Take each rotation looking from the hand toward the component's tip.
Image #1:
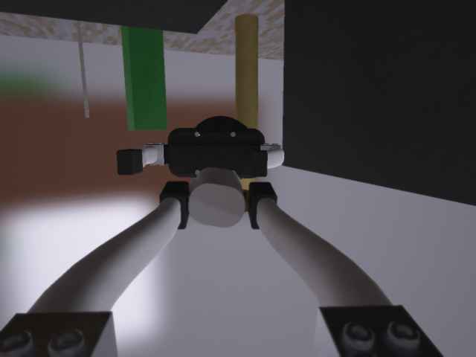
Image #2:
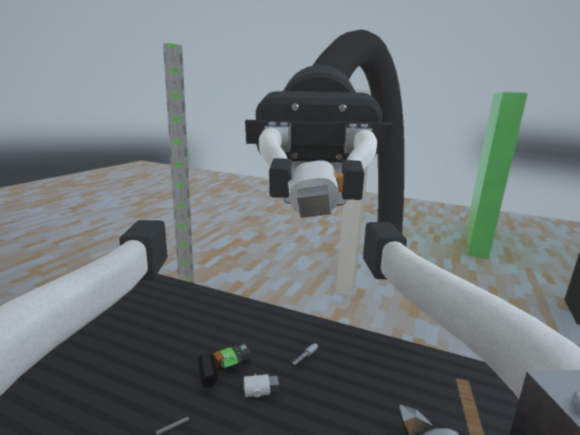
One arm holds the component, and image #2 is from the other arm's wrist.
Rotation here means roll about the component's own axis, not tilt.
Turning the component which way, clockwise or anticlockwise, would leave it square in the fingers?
anticlockwise
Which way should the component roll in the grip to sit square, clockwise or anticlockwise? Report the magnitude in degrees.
anticlockwise, 9.9 deg
